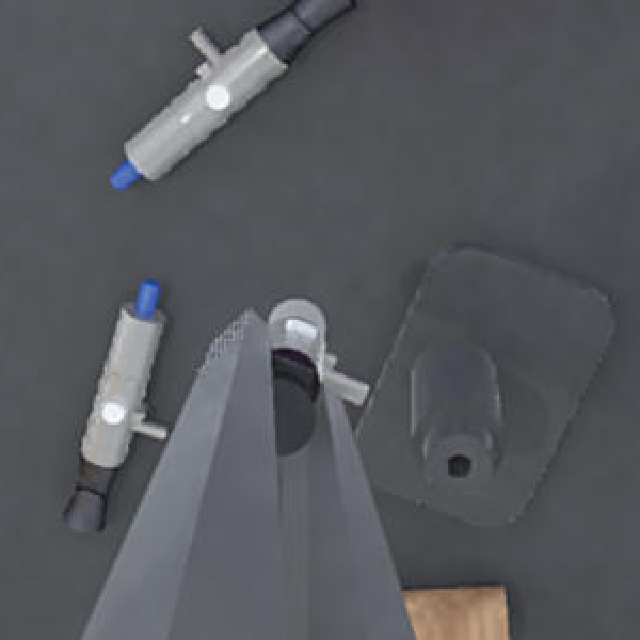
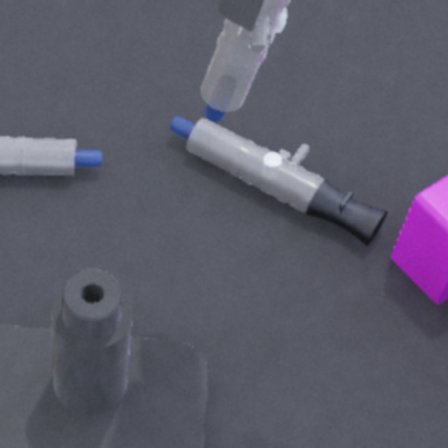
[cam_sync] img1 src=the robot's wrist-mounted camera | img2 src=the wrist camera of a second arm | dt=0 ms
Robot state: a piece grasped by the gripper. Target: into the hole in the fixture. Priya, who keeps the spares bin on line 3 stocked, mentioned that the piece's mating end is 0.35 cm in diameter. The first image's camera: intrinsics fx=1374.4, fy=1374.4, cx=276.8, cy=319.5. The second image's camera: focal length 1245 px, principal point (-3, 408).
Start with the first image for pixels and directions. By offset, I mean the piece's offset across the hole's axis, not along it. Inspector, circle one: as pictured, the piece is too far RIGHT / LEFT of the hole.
Left

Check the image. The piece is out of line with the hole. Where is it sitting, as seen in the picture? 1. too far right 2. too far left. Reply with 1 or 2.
2

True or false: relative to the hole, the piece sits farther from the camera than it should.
False

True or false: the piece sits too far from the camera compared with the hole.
False

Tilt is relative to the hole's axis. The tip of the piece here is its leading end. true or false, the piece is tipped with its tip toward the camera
false

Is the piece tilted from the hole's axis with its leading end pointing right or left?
left
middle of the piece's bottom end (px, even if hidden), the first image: (298, 318)
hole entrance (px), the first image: (459, 466)
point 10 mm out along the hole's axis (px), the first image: (461, 498)
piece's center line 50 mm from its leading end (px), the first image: (276, 416)
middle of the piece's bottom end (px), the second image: (213, 116)
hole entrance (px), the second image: (92, 293)
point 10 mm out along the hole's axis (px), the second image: (93, 262)
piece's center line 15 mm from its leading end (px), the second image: (237, 57)
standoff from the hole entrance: 10.9 mm
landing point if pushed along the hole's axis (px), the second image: (207, 154)
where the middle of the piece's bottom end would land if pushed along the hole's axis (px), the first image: (304, 291)

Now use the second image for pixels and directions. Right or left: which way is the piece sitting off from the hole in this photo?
right
